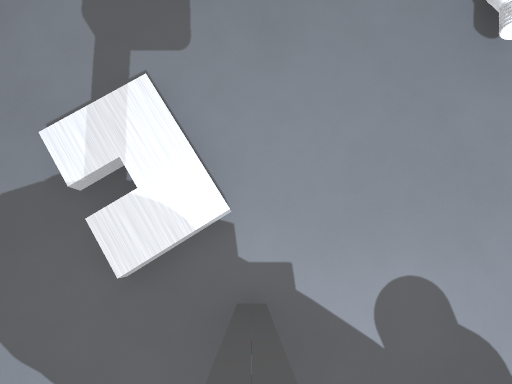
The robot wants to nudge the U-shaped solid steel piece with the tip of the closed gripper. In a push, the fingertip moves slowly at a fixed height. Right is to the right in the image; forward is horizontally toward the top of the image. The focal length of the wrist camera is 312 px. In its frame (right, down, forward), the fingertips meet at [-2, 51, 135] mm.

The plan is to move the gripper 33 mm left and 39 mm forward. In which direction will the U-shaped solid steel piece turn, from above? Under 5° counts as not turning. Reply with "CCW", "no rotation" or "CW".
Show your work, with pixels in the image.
The push goes from [251, 311] to [179, 220].
In the image, it goes mostly up.
The center of mass is at [139, 170].
The push's line passes through the center of mass.
Pushing up, through the center of mass, slides it with almost no turn.
Answer: no rotation

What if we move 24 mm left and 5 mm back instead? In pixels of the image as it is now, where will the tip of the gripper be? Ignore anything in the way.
[195, 324]

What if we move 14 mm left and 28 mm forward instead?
[219, 245]
